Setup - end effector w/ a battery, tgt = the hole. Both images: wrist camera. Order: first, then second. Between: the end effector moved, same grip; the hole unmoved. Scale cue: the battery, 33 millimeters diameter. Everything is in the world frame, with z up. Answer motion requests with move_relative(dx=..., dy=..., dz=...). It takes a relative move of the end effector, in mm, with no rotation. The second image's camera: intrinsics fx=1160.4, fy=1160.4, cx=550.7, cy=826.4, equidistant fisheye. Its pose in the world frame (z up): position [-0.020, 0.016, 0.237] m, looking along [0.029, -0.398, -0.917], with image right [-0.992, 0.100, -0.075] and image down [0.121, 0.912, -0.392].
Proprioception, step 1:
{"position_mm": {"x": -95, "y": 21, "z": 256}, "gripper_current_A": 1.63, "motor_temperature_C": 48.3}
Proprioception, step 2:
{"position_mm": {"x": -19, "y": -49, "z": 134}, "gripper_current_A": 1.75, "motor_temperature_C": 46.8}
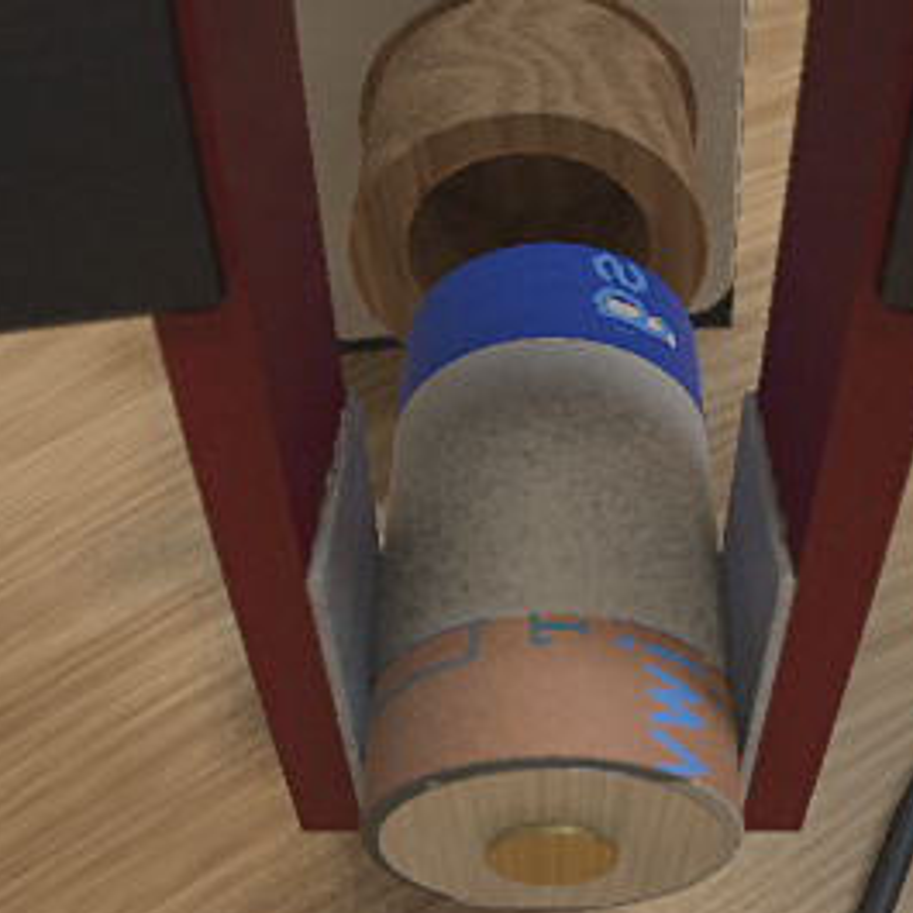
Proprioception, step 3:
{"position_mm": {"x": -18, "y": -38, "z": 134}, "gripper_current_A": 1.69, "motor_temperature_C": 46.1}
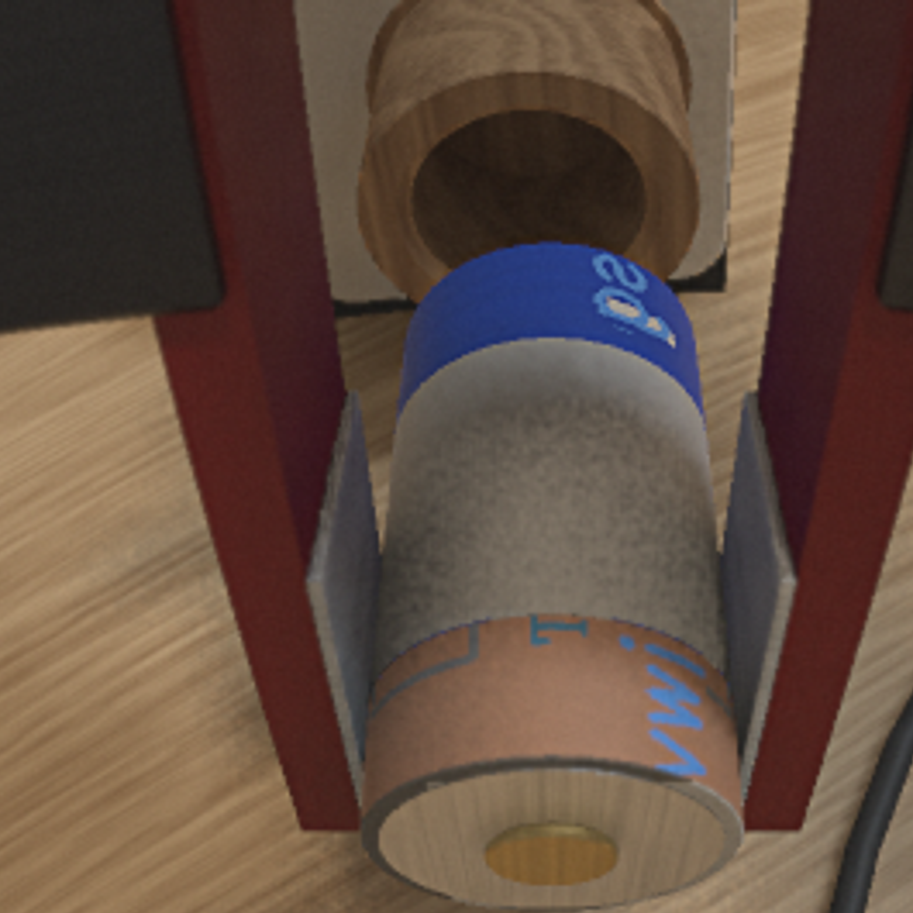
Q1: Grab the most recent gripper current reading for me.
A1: 1.69 A
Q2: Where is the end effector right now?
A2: {"x": -18, "y": -38, "z": 134}
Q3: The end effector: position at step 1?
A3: {"x": -95, "y": 21, "z": 256}
